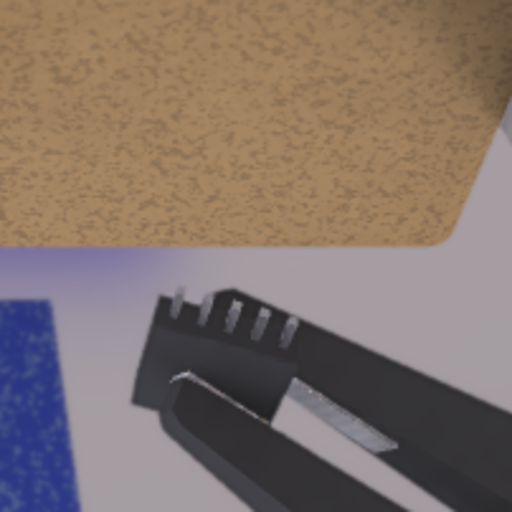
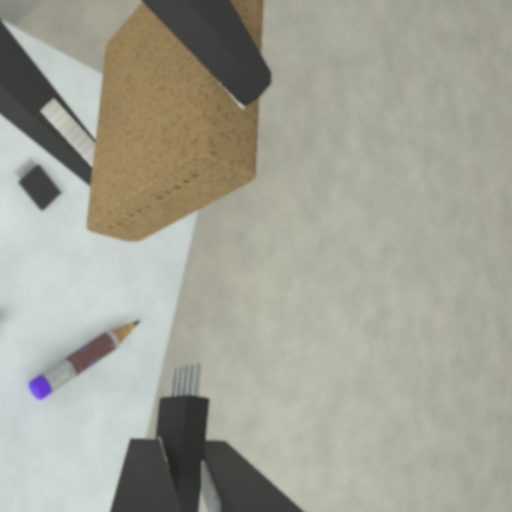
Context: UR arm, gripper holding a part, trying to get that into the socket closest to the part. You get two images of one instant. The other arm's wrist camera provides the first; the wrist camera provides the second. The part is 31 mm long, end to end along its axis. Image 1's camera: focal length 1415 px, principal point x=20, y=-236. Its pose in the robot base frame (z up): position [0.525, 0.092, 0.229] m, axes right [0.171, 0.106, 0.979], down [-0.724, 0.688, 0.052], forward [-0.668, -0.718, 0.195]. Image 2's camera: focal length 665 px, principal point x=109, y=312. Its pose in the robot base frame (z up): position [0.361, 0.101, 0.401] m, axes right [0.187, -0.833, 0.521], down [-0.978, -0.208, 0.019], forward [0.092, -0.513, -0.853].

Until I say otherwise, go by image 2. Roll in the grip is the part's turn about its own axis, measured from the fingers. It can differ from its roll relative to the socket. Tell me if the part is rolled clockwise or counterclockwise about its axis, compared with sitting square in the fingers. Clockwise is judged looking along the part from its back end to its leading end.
clockwise
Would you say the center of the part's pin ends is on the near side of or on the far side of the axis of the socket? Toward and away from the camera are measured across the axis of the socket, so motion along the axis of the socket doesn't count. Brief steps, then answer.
Image 2: leading end at x=186, y=365, socket at x=177, y=187
Image 1: leading end at x=237, y=305, socket at x=296, y=194
Let g be the gap along the axis, d the offset away from image 2's camera, and s the offset to the right in image 2
s ≈ 4.5 mm
In image 2 it looks 36.0 mm out along the axis: 0.91 g + 0.42 d - 0.01 s = 36.0
In image 1 it looks -3.4 mm across the axis (right is positive): -0.98 d + 0.19 s = -3.4
Solving: g = 37.6 mm, d = 4.3 mm
Answer: far side
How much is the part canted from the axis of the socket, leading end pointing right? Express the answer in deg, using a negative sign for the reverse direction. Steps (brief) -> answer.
Leading end at x=186, y=365
20 mm back along its center line: x=176, y=464
If it were straight, that would be at x=179, y=464
The difference has a component of 3.5 px left
At about 5.04 px/mm, that's 3.5 / 5.04 = 0.7 mm
Its back end leans asin(0.7 / 20) = 2° that way, so its leading end points right
Answer: +2
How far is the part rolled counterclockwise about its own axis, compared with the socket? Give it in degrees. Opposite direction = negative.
+14
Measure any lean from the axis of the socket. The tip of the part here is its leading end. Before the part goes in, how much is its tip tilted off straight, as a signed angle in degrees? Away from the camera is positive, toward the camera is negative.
-3°
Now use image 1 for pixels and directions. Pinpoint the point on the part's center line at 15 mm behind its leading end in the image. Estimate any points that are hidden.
x=217, y=357
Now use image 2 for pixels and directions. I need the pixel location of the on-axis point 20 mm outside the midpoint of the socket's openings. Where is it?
x=170, y=276
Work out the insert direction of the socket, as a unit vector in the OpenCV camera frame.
[0.09, -0.97, 0.24]
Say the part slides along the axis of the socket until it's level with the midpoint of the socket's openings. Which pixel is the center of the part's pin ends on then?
x=197, y=197
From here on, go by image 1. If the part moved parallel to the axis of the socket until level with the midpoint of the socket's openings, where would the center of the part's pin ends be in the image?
x=275, y=140
